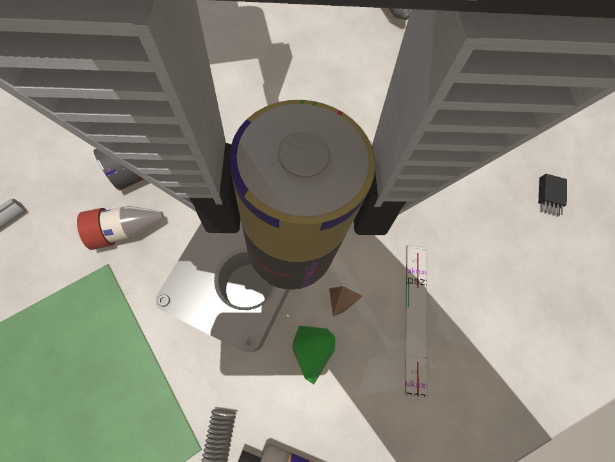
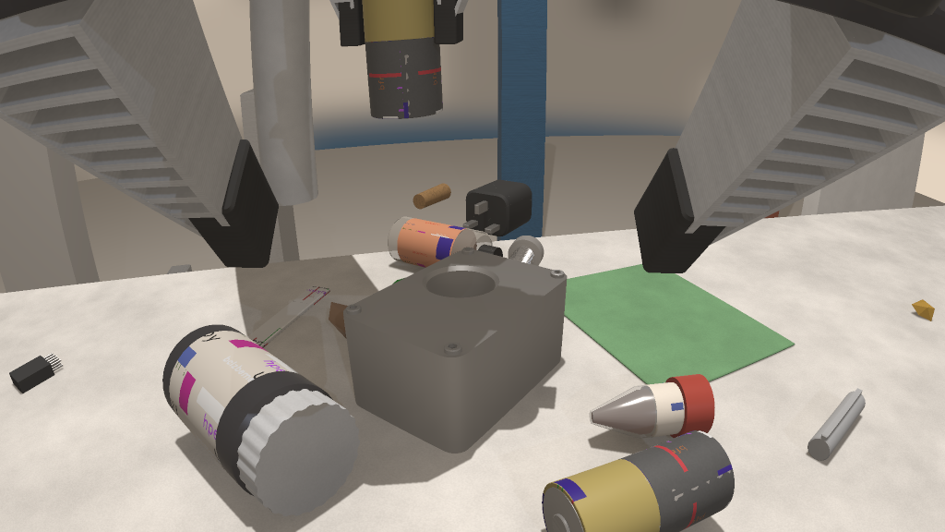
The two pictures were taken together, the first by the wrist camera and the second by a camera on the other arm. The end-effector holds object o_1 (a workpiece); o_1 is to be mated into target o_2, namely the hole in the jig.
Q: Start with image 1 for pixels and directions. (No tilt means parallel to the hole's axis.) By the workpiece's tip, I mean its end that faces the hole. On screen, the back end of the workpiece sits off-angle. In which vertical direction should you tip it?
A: Down
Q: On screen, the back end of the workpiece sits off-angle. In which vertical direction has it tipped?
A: Up
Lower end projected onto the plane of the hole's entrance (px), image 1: (287, 284)
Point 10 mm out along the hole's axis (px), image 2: (460, 261)
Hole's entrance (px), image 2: (460, 280)
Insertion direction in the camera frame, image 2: [0.01, 0.92, 0.39]
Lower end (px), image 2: (407, 112)
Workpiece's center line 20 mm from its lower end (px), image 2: (404, 69)
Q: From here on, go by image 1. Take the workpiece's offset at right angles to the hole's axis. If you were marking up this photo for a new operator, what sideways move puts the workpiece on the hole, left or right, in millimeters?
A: Left, 24.5 mm
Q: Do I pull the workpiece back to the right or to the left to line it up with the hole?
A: left
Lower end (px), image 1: (291, 247)
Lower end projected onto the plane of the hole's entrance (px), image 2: (414, 274)
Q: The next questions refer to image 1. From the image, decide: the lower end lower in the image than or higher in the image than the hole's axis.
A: Lower
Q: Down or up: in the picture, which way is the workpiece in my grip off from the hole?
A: down
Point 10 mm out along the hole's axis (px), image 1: (244, 275)
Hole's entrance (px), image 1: (246, 278)
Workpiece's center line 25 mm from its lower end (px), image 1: (294, 221)
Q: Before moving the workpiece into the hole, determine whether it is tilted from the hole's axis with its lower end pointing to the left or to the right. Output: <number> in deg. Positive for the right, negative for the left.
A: -0.9
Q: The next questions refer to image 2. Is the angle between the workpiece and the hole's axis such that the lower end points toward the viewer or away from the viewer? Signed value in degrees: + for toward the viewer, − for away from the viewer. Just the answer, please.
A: -3.4
